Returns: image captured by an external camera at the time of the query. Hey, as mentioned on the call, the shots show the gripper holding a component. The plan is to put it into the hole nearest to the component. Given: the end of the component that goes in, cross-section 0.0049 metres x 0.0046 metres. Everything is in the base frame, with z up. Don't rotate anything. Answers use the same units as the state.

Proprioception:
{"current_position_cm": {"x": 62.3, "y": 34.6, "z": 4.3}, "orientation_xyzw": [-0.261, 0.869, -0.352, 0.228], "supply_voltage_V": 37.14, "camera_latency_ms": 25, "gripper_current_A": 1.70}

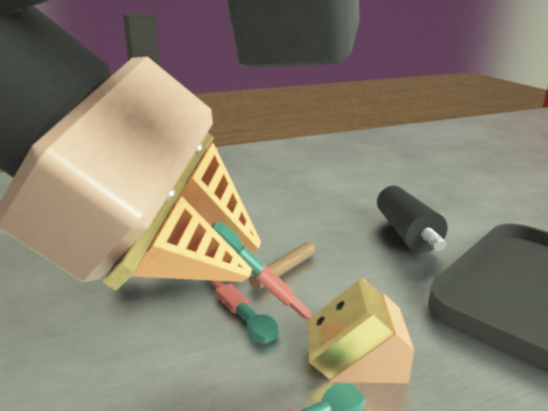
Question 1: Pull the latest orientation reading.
[-0.261, 0.869, -0.352, 0.228]
